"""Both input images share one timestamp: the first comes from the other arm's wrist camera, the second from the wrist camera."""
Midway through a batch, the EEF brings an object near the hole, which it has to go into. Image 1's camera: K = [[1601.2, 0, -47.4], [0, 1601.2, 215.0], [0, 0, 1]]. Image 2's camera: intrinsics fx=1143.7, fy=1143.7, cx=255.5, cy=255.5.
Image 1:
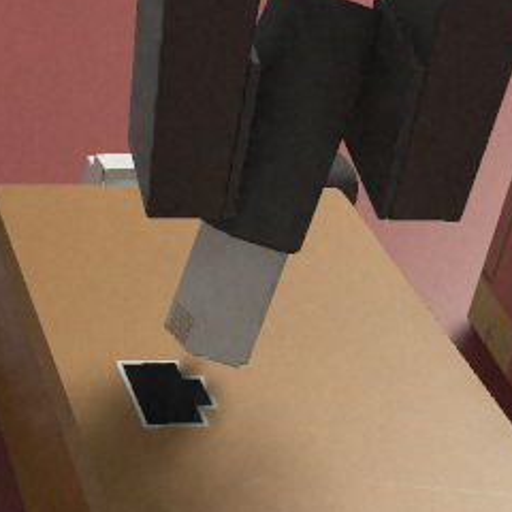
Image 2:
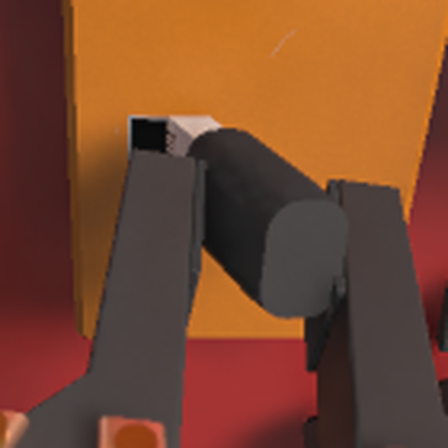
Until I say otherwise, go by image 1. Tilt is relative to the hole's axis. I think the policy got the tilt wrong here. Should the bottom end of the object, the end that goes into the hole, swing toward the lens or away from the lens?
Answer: away
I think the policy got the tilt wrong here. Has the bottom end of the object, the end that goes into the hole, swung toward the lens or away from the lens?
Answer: toward
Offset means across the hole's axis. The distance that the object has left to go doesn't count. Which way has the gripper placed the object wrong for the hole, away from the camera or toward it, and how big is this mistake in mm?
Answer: Away from the camera, 4.7 mm.
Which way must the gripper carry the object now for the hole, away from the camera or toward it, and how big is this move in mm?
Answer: Toward the camera, 4.7 mm.
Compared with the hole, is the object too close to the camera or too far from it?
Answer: Too far
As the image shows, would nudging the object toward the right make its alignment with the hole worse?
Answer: Yes
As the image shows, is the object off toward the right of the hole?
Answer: Yes
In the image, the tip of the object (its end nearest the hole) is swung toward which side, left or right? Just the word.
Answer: left
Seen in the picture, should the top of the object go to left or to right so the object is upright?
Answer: left
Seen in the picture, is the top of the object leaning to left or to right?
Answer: right
